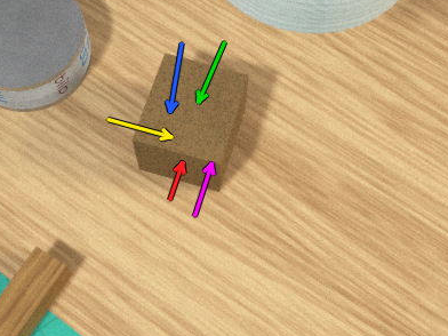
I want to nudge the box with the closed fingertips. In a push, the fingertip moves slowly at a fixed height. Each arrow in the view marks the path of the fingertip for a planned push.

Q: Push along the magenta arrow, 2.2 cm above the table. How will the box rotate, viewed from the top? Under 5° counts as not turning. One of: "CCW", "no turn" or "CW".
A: CCW
